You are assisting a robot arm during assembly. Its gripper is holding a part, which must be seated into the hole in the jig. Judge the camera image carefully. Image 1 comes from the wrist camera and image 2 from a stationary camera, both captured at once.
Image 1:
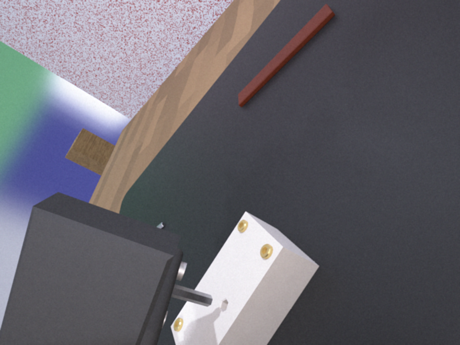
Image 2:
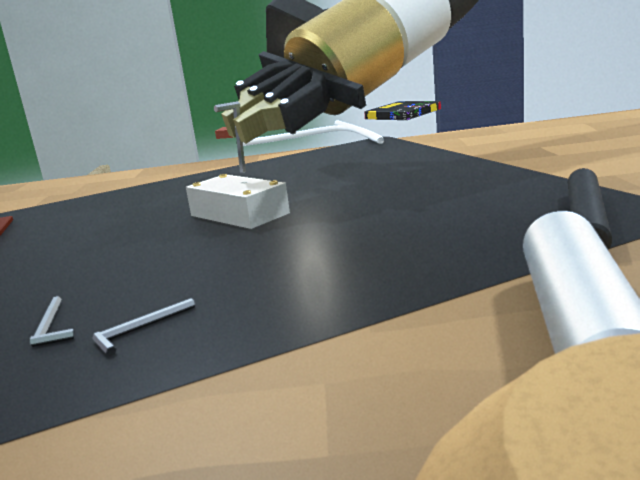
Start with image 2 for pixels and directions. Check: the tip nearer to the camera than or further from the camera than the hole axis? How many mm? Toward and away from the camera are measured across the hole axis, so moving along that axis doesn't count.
Further, 0.3 mm
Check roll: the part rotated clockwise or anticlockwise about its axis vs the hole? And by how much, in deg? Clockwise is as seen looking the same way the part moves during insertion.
Unclear from this view: probably between 8° clockwise and 22° anticlockwise. I'd look again from closer, or from another side.
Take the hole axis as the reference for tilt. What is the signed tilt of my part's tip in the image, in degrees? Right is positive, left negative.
-3°
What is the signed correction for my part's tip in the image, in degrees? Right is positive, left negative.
3°
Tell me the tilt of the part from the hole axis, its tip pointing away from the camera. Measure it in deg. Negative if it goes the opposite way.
1
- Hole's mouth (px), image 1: (223, 305)
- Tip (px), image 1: (209, 301)
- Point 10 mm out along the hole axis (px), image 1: (203, 297)
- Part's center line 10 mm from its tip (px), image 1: (187, 294)
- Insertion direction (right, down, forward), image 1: [0.76, 0.47, 0.45]
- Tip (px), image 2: (242, 171)
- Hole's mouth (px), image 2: (243, 182)
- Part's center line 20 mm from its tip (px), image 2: (239, 142)
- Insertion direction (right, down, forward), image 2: [0.11, 0.94, 0.34]
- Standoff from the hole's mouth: 7.1 mm
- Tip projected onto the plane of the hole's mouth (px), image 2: (244, 182)
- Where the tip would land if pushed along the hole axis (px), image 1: (224, 306)
